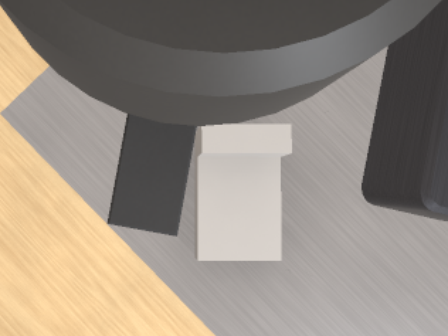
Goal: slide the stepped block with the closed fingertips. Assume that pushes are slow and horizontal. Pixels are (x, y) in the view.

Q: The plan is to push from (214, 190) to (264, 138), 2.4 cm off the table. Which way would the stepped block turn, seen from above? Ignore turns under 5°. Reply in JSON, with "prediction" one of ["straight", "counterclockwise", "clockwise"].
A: {"prediction": "clockwise"}
